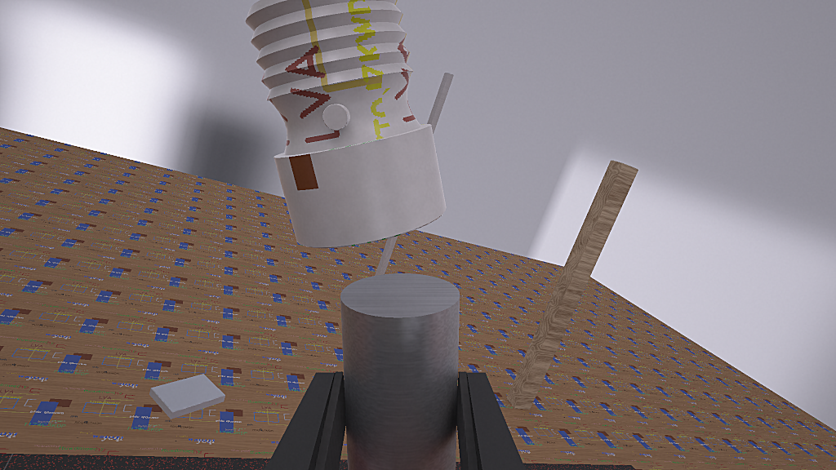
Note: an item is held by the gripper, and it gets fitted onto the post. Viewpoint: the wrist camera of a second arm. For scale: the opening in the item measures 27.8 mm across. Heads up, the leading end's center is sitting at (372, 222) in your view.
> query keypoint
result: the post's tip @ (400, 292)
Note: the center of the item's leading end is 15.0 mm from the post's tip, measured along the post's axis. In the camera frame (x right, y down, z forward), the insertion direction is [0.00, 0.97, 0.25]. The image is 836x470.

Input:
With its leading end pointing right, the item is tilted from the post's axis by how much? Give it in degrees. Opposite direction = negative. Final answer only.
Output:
11
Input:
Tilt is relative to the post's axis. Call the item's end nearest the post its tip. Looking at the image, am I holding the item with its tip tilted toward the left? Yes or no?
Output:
No
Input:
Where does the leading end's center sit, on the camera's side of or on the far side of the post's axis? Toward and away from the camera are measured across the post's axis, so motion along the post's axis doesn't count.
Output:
far side
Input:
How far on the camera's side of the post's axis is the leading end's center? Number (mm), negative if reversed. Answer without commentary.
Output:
-3.5
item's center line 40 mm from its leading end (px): (327, 25)
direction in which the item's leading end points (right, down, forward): [0.19, 0.94, 0.27]
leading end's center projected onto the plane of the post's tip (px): (373, 287)
